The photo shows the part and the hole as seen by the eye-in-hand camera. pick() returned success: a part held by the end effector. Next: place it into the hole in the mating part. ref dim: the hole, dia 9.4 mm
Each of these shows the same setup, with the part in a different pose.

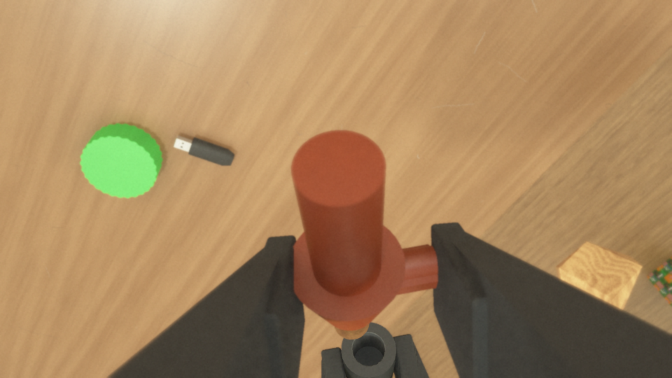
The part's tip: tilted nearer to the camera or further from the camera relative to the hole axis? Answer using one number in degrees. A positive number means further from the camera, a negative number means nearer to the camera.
0
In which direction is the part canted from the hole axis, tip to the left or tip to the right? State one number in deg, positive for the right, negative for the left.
-1
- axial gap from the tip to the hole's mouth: 23 mm

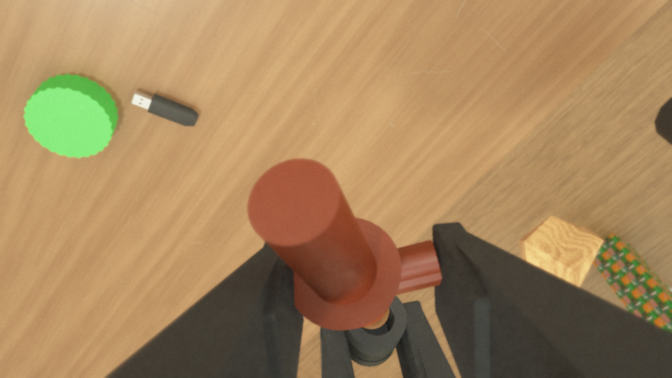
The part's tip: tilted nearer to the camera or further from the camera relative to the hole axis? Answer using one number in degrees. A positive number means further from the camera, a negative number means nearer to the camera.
9
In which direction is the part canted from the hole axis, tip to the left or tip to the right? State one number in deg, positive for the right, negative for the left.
13
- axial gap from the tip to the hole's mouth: 4 mm

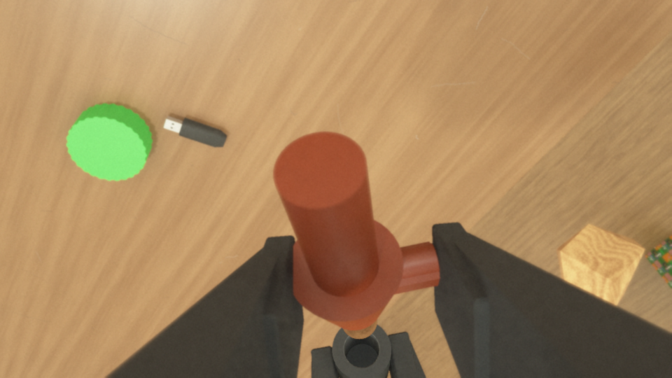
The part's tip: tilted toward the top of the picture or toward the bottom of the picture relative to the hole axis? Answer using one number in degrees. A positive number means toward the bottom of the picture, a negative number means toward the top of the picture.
2
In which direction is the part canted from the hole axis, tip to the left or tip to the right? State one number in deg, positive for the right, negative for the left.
4
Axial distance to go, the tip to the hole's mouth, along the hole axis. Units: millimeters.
Hard to tell when looking along the axis: about 9 to 23 mm. A look from the side would settle it.

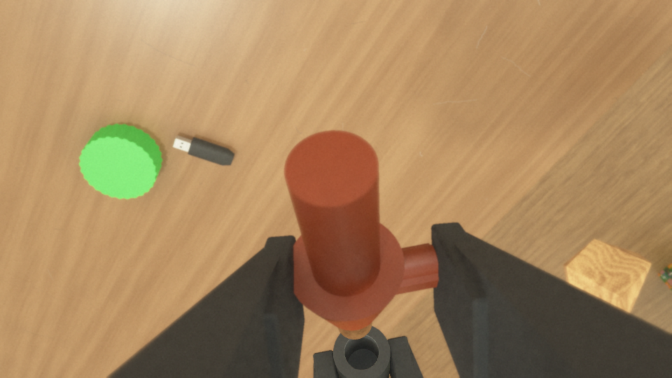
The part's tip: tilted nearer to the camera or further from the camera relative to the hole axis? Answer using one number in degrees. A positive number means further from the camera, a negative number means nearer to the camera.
0
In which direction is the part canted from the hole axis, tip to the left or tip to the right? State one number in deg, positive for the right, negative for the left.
0
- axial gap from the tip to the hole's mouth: 18 mm

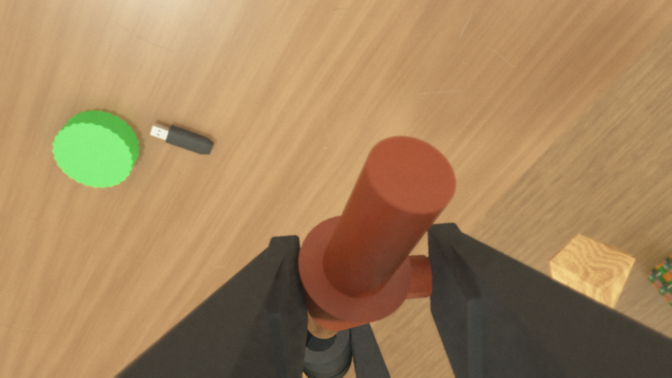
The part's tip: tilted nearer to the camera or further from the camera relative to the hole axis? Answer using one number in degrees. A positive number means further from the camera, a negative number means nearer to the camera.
5
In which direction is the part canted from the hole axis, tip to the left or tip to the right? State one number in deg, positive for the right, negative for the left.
-15
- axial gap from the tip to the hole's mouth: 8 mm

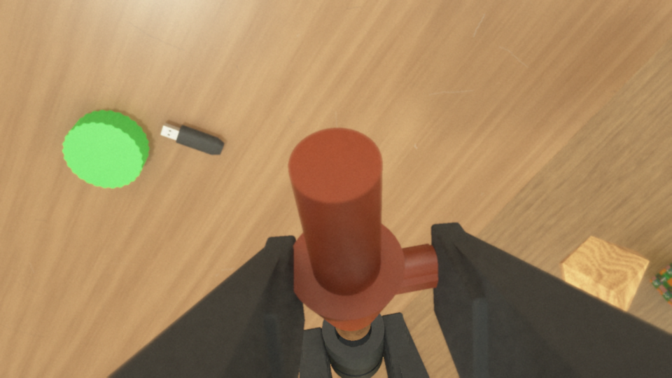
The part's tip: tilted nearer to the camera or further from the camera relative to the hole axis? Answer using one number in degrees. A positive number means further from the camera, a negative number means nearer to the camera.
0
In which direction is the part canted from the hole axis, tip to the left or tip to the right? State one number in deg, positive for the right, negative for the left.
0
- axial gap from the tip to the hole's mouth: 3 mm

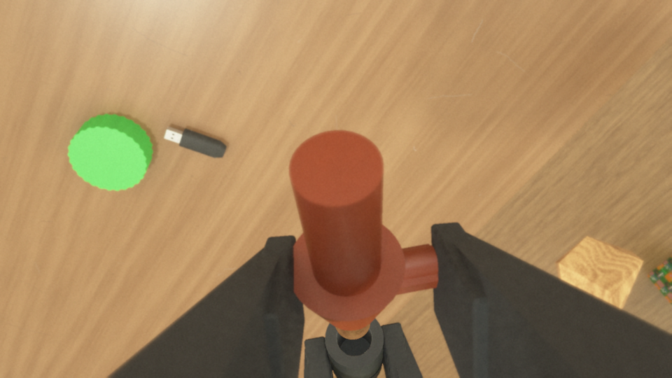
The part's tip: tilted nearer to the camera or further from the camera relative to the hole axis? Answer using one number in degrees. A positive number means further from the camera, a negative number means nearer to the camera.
0
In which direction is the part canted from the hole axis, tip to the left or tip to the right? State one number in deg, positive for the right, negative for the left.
0
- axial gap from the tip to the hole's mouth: 12 mm

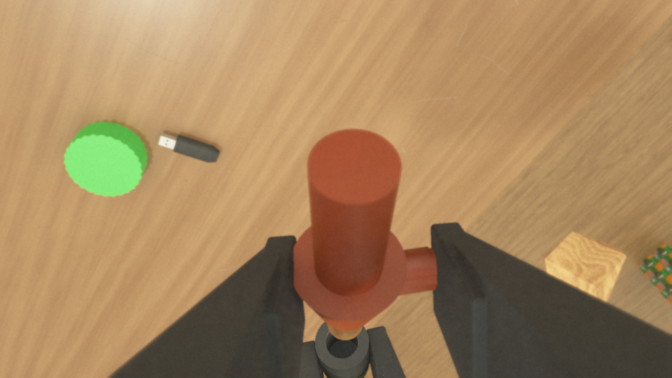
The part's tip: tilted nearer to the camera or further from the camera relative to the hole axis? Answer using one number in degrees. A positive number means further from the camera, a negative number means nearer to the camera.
0
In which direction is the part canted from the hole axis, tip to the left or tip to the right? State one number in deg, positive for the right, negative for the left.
-4
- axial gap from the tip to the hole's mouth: 24 mm
